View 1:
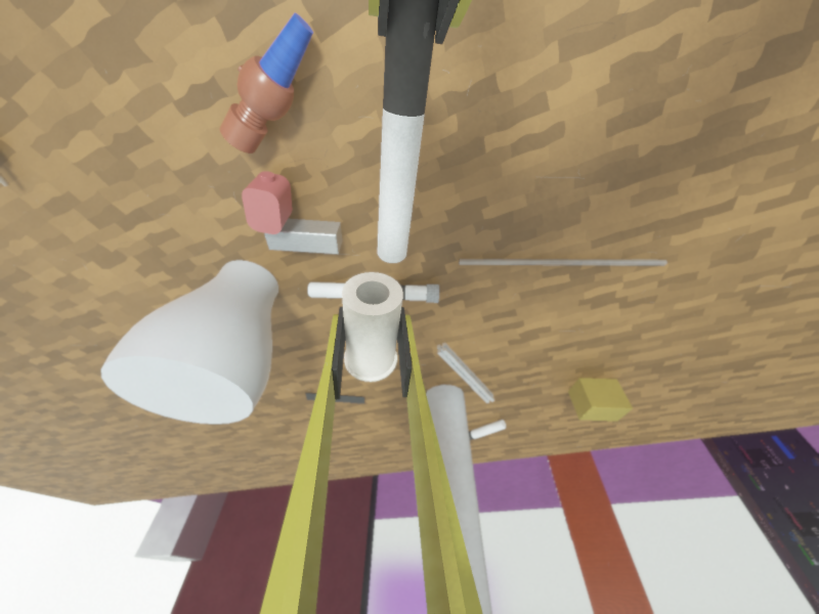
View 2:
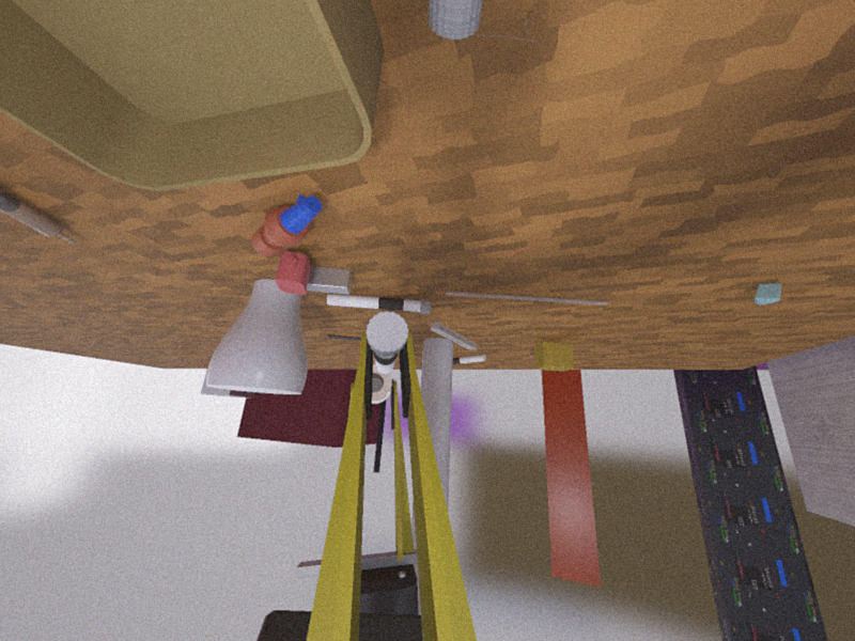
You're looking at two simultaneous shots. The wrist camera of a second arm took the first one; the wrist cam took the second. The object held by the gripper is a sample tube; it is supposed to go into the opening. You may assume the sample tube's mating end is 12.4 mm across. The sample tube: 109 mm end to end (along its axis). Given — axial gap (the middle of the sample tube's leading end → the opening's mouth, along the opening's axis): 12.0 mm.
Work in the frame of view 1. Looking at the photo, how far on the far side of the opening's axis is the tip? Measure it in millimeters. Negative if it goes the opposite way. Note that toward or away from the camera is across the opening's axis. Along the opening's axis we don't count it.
+11.6
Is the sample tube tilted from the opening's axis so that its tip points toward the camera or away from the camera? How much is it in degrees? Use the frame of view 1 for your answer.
0°
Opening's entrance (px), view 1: (372, 292)
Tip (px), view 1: (391, 254)
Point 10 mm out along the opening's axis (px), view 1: (373, 275)
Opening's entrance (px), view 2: (373, 382)
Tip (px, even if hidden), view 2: (384, 365)
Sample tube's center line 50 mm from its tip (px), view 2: (385, 354)
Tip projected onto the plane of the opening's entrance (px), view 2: (384, 367)
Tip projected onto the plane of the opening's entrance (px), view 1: (390, 275)
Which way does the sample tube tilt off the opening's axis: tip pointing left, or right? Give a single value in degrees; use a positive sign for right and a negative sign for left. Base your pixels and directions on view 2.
0
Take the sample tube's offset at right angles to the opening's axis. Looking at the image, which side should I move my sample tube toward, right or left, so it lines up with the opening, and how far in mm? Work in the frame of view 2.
Left, 7.4 mm
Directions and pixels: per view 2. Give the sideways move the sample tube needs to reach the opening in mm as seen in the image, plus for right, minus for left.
-7.4 mm
